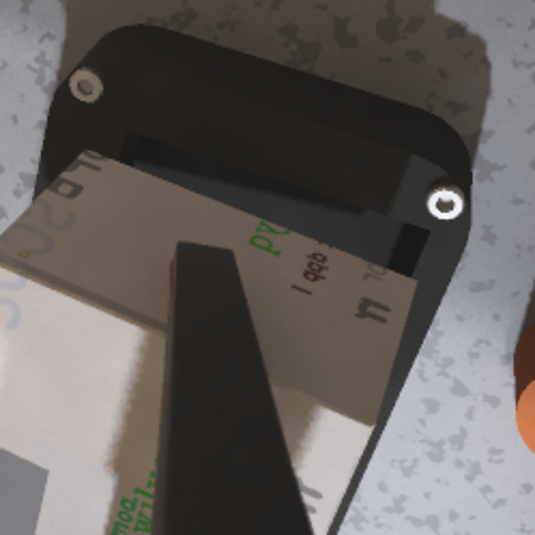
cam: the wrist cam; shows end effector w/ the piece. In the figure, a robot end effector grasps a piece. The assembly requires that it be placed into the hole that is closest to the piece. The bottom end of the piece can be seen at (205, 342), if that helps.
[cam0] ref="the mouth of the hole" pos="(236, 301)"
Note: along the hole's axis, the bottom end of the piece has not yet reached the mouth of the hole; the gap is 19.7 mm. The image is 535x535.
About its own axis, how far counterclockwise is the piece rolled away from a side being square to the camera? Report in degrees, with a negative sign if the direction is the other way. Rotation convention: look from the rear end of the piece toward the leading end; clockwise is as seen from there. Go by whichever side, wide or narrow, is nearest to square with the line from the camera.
9

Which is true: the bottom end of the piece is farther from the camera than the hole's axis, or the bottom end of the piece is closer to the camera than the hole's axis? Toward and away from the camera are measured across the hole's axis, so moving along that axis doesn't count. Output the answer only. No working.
Closer

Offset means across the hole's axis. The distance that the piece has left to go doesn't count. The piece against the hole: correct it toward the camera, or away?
away

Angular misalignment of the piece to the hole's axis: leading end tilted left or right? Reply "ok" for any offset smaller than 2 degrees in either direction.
Right

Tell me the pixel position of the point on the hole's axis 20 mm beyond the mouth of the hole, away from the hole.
(209, 377)

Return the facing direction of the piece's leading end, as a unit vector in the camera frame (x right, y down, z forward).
[0.36, -0.42, 0.83]

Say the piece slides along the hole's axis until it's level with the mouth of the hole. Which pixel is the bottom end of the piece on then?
(232, 270)

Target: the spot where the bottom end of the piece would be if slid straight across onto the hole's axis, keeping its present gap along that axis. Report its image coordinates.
(210, 376)

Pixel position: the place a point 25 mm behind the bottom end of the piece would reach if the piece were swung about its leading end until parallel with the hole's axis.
(161, 460)
